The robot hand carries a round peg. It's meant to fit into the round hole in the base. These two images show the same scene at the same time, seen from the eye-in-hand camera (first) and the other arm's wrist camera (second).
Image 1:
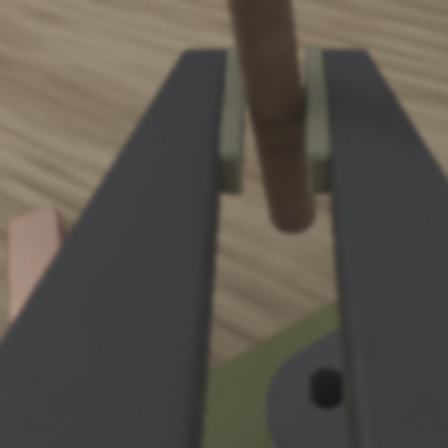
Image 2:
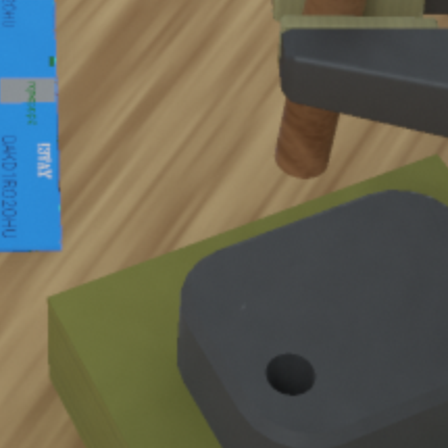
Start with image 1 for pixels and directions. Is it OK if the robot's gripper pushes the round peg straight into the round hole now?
No. Tilt the round peg's tail end 3° away from the viewer, pivoting on its bottom. Move the round peg 1 mm to the right and 3 mm toward the viewer. Then push it straight in.
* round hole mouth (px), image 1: (326, 387)
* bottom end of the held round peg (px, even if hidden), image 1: (293, 215)
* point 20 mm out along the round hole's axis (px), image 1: (318, 337)
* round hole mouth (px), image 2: (290, 374)
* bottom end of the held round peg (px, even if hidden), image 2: (300, 162)
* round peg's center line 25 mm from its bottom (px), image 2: (328, 33)
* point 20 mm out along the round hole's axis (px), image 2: (301, 298)
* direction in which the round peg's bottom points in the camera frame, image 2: [-0.04, 0.74, 0.67]
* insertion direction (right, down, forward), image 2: [0.02, 0.73, 0.69]
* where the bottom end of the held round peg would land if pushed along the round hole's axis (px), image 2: (271, 378)
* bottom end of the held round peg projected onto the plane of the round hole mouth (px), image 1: (321, 372)
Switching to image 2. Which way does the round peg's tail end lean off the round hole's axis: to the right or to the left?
right
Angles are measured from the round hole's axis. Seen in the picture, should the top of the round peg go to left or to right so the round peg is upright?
left
